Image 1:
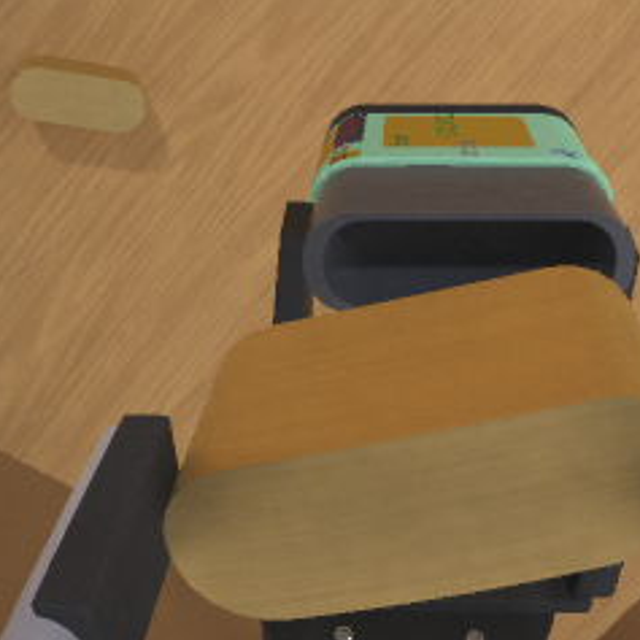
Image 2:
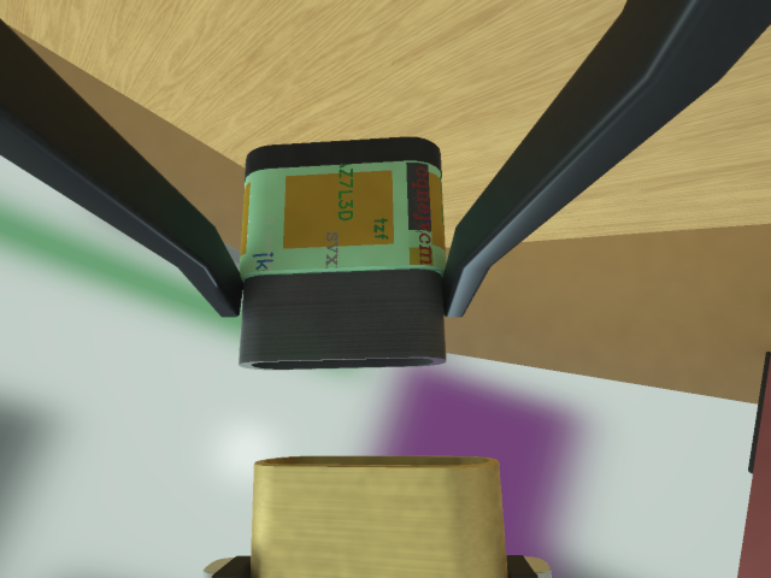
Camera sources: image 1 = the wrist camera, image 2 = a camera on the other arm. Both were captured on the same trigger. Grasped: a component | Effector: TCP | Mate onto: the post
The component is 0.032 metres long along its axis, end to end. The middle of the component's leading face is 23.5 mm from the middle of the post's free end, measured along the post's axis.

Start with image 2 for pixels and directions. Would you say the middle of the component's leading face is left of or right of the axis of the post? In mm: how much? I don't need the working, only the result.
Right, 7.2 mm
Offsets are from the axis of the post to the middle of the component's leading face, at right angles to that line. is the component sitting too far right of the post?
yes
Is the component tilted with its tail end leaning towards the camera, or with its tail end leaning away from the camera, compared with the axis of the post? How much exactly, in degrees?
Away, 3°
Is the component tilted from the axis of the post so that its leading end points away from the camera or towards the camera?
Towards
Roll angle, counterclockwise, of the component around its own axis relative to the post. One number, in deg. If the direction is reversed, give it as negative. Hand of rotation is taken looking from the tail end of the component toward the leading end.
13
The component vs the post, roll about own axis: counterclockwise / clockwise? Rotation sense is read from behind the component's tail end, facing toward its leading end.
Counterclockwise
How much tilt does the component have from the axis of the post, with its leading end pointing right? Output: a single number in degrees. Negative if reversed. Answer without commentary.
-1
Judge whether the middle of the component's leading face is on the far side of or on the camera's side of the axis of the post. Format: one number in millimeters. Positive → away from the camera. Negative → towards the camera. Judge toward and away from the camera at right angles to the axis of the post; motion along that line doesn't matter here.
-5.4
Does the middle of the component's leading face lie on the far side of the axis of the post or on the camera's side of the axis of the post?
Camera's side
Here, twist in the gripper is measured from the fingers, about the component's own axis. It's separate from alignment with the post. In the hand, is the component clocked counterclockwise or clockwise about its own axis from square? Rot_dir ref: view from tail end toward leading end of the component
Counterclockwise
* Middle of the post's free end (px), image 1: (471,264)
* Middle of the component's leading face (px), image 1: (425,369)
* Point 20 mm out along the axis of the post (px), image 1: (481,328)
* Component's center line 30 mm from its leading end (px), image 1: (429,512)
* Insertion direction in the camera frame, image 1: [-0.01, -0.45, 0.89]
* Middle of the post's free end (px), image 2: (342,364)
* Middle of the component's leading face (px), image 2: (371,460)
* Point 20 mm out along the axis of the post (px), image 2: (341,444)
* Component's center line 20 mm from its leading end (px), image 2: (373,553)
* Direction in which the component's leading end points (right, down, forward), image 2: [-0.02, -0.97, 0.24]
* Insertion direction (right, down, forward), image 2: [-0.02, -0.96, 0.28]
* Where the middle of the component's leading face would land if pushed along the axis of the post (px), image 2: (370,361)
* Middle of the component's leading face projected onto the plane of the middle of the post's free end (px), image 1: (422,289)
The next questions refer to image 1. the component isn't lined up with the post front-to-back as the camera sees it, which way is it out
back, away from the camera
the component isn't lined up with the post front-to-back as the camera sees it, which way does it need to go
forward, toward the camera
